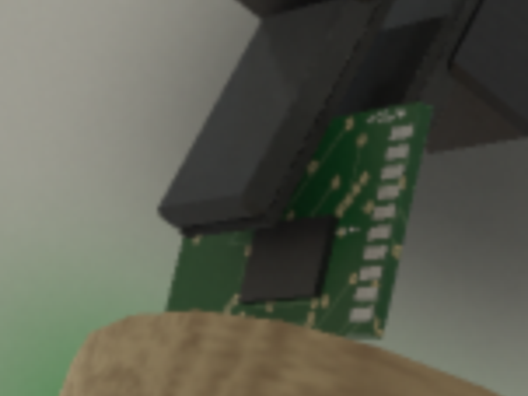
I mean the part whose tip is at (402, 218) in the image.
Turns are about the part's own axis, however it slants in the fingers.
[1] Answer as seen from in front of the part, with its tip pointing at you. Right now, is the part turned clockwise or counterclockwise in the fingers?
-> counterclockwise
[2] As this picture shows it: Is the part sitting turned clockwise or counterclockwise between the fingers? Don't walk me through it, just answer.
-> counterclockwise
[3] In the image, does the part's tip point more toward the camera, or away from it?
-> toward
